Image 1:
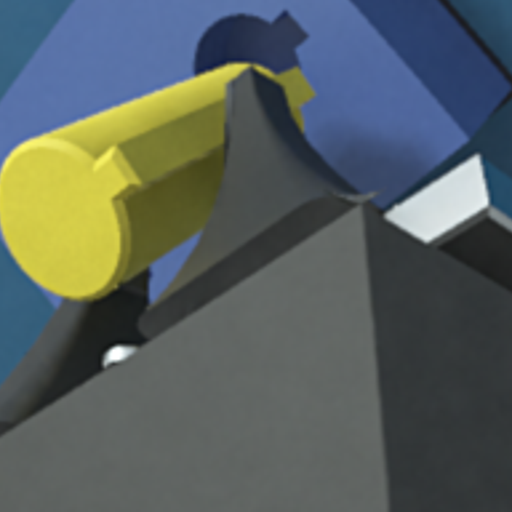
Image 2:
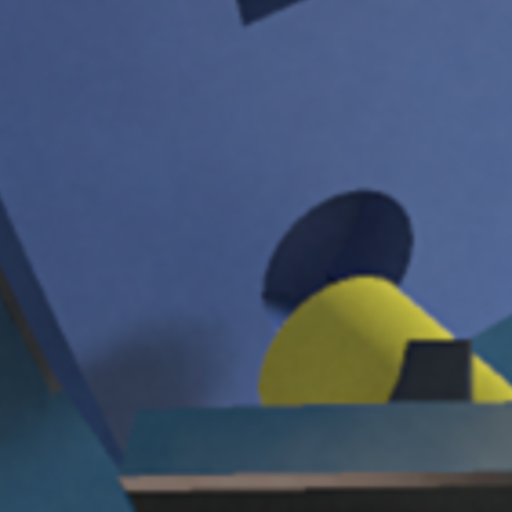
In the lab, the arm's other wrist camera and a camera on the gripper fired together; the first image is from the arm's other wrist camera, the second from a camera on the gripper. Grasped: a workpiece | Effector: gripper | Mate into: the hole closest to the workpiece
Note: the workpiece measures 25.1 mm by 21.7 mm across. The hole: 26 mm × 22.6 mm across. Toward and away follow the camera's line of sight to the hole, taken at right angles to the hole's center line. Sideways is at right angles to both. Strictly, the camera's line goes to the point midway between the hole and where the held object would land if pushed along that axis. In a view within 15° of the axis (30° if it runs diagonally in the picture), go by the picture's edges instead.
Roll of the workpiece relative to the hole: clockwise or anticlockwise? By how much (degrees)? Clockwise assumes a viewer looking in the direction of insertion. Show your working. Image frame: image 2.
Across its leading end, its midline runs from x=262, y=389 to x=397, y=317
Matched to the hole, that would run from x=263, y=395 to x=396, y=311
So it's rolled about 6° clockwise
Answer: Clockwise, 6°
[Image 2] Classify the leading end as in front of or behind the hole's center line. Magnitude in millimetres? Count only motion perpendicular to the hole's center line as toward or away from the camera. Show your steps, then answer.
Image 2: leading end at x=331, y=352, hole at x=340, y=268
Image 1: leading end at x=249, y=124, hole at x=246, y=73
Let g be the gap along the axis, d the offset away from image 2's camera, and s the offset downward in image 2
s ≈ 8.1 mm
In image 2 it looks 6.1 mm out along the axis: 0.72 g + 0.7 d - 0.03 s = 6.1
In image 1 it looks 3.4 mm out along the axis: 0.51 g - 0.67 d - 0.54 s = 3.4
Solving: g = 11.5 mm, d = -2.8 mm
Answer: In front, 2.8 mm
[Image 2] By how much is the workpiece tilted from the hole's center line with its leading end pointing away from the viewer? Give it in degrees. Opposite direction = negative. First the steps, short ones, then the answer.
If it were straight, the workpiece would be seen about 48° from end-on
It's seen about 51° from end-on
Its rear end leans 51 - 48 = 3° away from the viewer, so its leading end points toward the viewer
Answer: -3
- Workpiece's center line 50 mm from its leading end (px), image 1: x=69, y=216
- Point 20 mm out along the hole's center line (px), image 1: x=190, y=101
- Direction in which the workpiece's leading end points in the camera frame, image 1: [0.44, -0.29, 0.85]
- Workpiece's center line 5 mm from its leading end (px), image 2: x=355, y=374
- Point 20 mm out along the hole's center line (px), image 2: x=429, y=350
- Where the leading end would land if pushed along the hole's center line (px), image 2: x=283, y=303
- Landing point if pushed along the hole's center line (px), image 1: x=278, y=107
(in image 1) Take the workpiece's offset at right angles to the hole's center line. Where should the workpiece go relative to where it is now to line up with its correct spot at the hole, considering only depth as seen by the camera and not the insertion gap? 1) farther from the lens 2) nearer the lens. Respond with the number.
1
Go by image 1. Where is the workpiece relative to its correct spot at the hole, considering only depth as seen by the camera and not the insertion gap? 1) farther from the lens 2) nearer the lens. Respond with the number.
2
